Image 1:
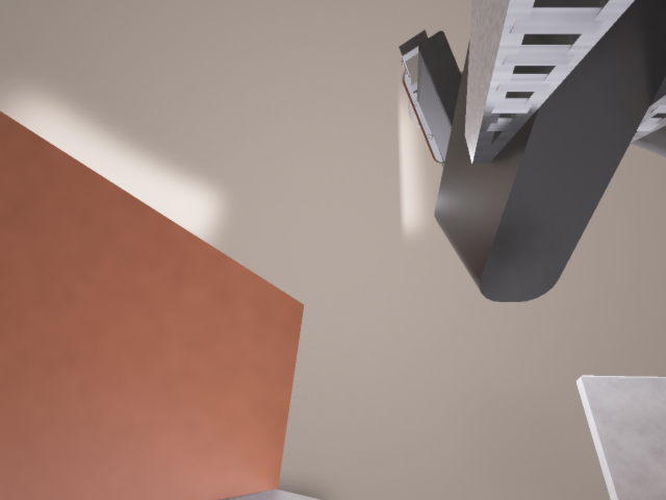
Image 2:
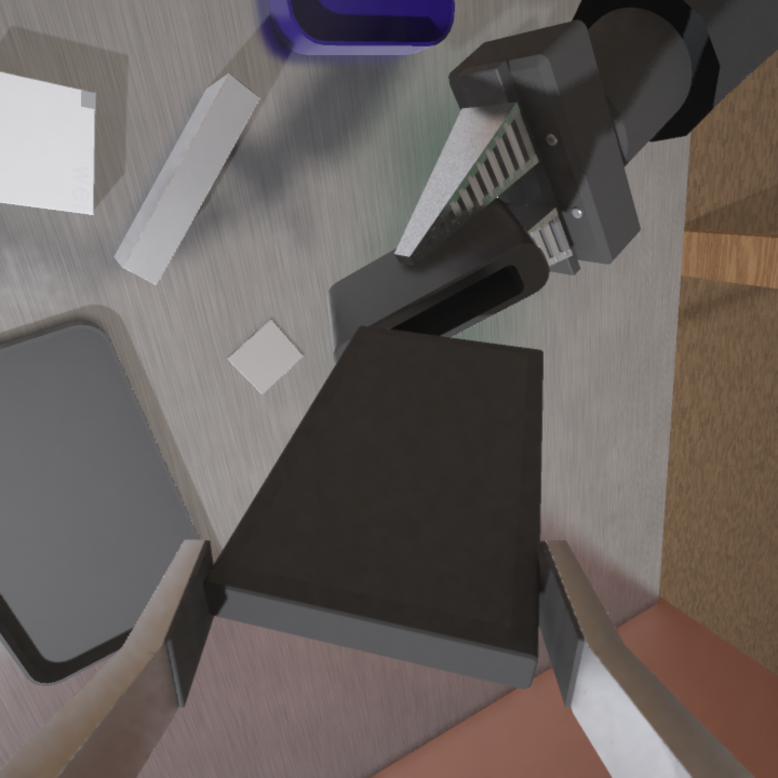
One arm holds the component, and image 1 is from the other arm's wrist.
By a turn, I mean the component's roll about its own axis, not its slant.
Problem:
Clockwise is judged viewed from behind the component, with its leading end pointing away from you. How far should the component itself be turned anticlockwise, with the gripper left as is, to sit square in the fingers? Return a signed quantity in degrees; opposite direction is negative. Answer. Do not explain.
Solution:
+1
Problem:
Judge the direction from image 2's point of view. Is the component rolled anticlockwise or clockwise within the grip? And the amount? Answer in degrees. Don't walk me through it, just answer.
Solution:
clockwise, 1 degree
